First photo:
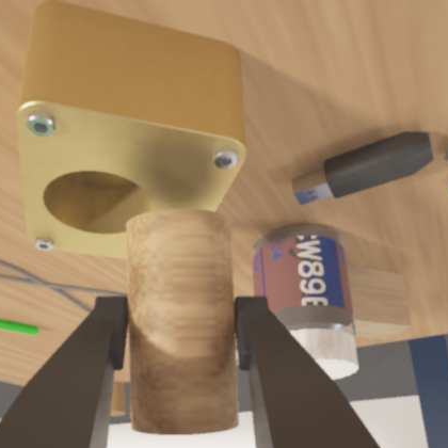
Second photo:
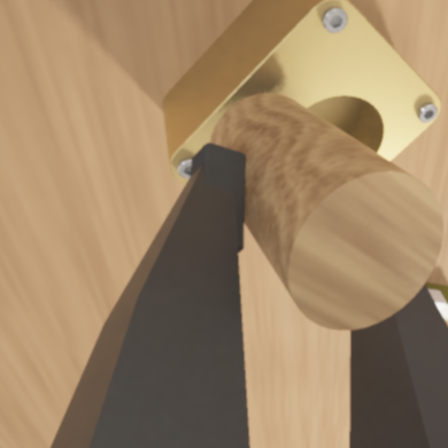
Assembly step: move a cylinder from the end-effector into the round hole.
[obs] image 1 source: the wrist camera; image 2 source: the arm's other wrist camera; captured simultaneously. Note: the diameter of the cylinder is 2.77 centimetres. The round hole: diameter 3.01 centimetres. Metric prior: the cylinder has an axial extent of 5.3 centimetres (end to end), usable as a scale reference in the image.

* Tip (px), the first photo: [178, 224]
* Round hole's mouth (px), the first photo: [98, 205]
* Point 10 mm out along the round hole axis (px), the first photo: [96, 236]
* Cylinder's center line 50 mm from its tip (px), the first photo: [184, 415]
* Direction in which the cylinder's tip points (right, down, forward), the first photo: [-0.03, -1.00, 0.07]
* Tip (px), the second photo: [265, 148]
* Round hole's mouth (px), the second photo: [334, 142]
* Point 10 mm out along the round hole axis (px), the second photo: [346, 163]
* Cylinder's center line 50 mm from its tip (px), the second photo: [363, 245]
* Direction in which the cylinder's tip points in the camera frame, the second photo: [-0.43, -0.32, 0.85]
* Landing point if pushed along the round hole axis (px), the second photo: [258, 129]
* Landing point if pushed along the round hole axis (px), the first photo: [178, 197]

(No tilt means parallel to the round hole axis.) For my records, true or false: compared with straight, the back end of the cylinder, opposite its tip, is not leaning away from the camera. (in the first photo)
False

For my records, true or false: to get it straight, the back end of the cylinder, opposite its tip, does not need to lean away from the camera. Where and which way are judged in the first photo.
True

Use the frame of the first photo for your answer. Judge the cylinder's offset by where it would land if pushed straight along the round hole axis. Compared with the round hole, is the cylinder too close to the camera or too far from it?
Too close

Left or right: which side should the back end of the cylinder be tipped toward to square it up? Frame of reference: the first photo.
Left
